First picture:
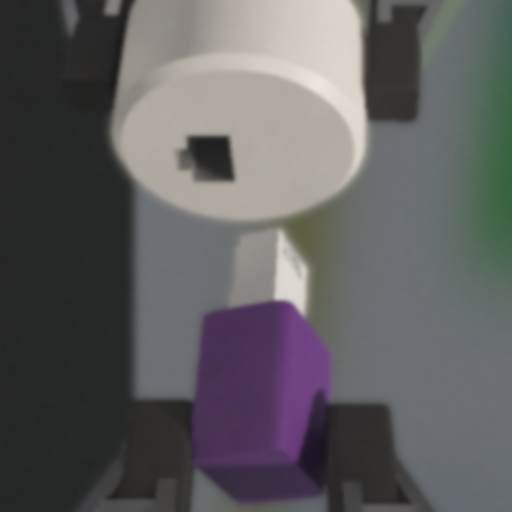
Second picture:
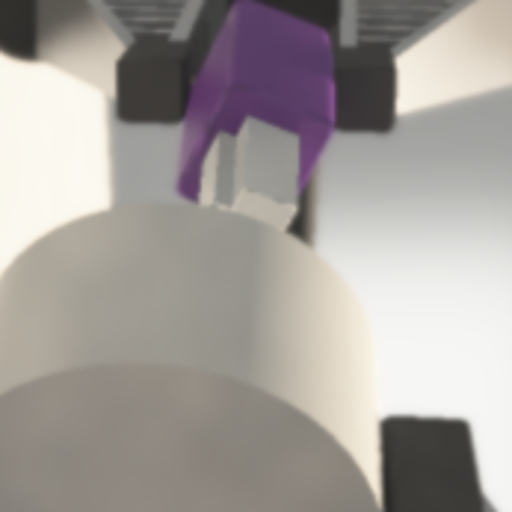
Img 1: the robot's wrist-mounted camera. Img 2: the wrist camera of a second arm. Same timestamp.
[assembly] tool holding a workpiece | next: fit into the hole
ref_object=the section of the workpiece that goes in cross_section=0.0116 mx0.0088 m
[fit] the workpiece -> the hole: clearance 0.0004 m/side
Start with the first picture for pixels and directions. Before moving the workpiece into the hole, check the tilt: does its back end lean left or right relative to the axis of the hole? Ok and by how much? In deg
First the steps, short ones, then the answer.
Leading end at (273, 250)
30 mm back along its center line: (262, 426)
If it were straight, that would be at (266, 426)
The difference has a component of 4.2 px left
At about 7.11 px/mm, that's 4.2 / 7.11 = 0.6 mm
Its back end leans asin(0.6 / 30) = 1° that way, so its leading end points right
=> Left, 1°
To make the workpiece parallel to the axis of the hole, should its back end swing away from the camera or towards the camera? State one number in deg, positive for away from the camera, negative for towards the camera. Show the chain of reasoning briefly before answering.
Leading end at (273, 250)
30 mm back along its center line: (262, 426)
If it were straight, that would be at (266, 426)
The difference has a component of 0.2 px away from the camera
At about 3.05 px/mm, that's 0.2 / 3.05 = 0.1 mm
Its back end leans asin(0.1 / 30) = 0° that way
=> 0
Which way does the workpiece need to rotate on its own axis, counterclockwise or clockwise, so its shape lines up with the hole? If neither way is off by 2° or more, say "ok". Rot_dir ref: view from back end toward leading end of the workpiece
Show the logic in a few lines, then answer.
Across its leading end, its midline runs from (248, 255) to (300, 245)
Matched to the hole, that would run from (246, 250) to (302, 251)
So it's rolled about 20° counterclockwise
=> Clockwise
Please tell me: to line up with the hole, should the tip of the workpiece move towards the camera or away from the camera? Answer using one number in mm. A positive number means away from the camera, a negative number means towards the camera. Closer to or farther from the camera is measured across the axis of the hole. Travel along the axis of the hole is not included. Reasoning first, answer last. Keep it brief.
Leading end at (273, 250), hole at (210, 159)
Gap along the axis ≈ 17.3 mm
Pushed straight in, it lands at (277, 164)
Its miss has a component of 0.8 px away from the camera
Scale that way ≈ 3.82 px/mm
Offset = 0.8 / 3.82 = 0.2 mm
=> -0.2
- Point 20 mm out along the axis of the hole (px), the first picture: (201, 259)
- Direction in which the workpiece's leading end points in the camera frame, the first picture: [0.05, -0.82, 0.57]
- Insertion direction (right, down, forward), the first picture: [0.03, -0.82, 0.57]
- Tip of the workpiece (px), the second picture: (249, 235)
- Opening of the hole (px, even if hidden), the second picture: (134, 336)
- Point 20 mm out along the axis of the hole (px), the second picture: (154, 223)
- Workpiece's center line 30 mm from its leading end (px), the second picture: (257, 97)
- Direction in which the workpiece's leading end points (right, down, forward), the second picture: [-0.05, 0.57, -0.82]
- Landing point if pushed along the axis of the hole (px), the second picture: (240, 335)
